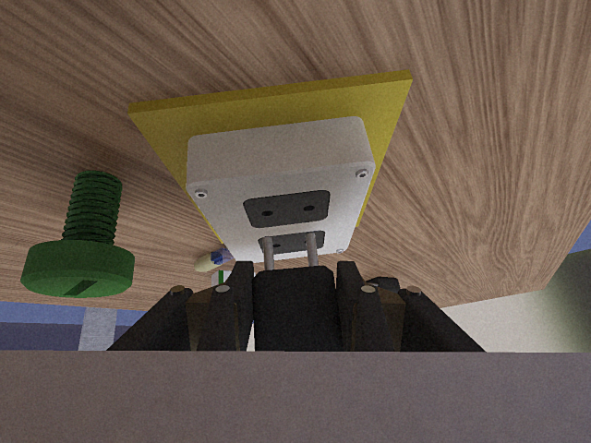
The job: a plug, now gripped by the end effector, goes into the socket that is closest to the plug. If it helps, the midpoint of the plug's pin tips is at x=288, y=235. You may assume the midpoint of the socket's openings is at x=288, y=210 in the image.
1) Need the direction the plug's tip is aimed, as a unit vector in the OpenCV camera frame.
[-0.09, -0.93, 0.36]
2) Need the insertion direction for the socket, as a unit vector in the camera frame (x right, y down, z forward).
[-0.11, -0.90, 0.43]
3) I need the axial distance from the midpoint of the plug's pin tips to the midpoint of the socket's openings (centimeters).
1.08 cm
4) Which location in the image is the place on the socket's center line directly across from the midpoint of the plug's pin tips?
x=290, y=232
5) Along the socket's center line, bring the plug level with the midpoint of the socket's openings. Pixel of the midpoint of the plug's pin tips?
x=286, y=213
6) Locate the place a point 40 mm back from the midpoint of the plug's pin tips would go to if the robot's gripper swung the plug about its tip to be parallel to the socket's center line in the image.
x=299, y=329
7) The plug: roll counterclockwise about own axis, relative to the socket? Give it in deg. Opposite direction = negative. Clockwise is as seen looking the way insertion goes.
-2.4
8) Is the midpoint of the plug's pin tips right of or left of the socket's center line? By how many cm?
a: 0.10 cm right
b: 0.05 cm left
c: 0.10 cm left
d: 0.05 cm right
c
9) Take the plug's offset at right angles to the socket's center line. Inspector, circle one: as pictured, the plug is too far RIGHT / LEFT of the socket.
Left
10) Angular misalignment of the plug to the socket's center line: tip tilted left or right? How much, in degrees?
Right, 1.5 degrees
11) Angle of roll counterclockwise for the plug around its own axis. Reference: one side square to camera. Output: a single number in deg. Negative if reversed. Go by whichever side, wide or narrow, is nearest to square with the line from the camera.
-1.1
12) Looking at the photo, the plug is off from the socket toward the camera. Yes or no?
No
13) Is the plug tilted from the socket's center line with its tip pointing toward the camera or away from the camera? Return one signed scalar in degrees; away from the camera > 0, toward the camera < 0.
-4.4
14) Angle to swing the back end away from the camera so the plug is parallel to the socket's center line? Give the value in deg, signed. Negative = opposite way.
-4.4
